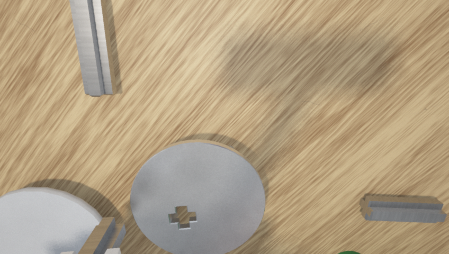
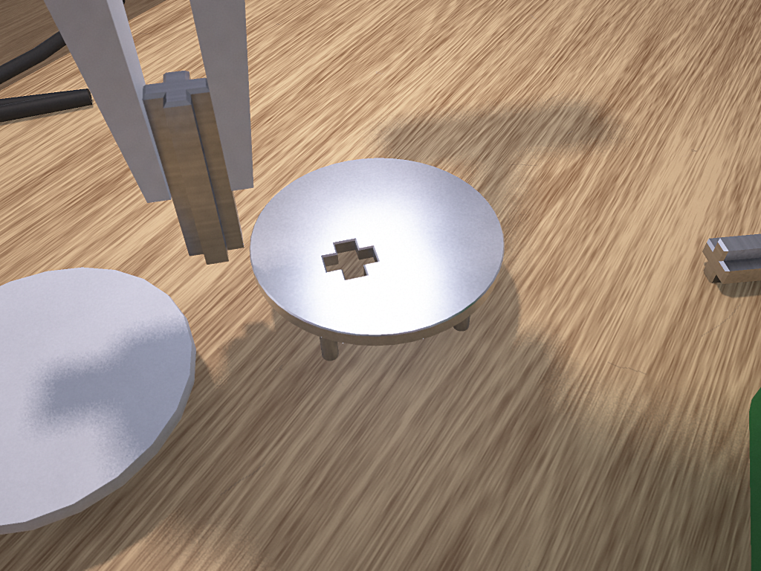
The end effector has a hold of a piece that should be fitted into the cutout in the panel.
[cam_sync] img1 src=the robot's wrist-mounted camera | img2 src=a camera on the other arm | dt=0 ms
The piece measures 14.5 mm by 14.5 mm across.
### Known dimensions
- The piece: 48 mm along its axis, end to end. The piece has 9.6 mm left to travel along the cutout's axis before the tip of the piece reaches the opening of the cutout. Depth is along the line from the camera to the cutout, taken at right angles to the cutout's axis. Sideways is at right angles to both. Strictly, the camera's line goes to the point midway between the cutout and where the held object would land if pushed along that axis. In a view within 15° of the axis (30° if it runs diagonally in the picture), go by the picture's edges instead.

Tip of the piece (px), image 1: (111, 227)
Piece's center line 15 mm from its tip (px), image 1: (100, 249)
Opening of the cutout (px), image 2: (350, 258)
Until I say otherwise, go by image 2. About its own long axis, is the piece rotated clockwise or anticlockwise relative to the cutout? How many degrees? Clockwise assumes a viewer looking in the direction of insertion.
Clockwise, 2°
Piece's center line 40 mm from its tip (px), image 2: (184, 118)
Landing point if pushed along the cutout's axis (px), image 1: (118, 216)
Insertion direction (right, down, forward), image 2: [0.02, 0.67, 0.74]
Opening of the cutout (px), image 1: (182, 218)
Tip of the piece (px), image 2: (216, 247)
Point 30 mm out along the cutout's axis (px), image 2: (344, 175)
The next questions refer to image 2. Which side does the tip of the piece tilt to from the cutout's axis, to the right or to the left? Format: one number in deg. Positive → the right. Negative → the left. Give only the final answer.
-1
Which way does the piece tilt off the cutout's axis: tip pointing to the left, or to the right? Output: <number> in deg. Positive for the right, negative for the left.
-1
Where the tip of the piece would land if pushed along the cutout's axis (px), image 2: (223, 271)
